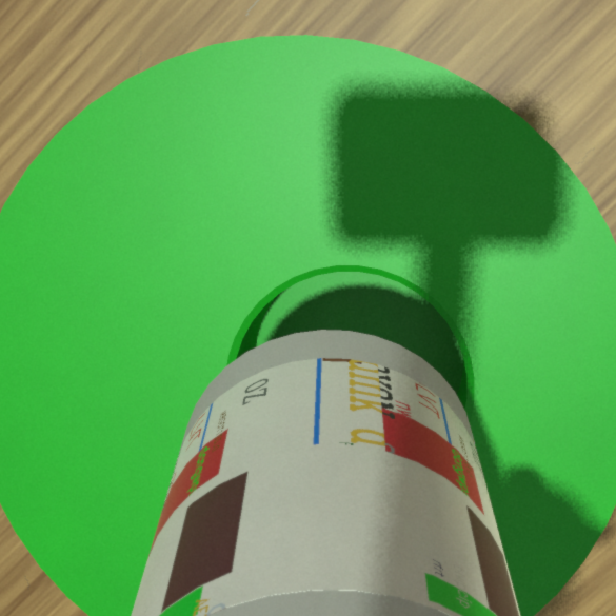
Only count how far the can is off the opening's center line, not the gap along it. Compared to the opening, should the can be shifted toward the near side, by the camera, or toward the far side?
Toward the near side, 2 mm.
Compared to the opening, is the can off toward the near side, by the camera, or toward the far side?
Toward the far side, 2 mm.
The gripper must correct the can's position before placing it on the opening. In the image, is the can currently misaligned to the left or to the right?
To the right
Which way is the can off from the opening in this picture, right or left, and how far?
Right, 1 mm
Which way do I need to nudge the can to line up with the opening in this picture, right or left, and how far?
Left, 1 mm
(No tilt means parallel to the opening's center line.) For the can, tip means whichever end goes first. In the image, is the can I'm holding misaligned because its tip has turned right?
No
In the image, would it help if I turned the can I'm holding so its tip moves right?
Yes
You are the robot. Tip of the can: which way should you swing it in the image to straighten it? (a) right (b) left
a
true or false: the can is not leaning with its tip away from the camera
true
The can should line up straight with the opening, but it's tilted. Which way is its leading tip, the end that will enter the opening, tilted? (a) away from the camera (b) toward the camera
b
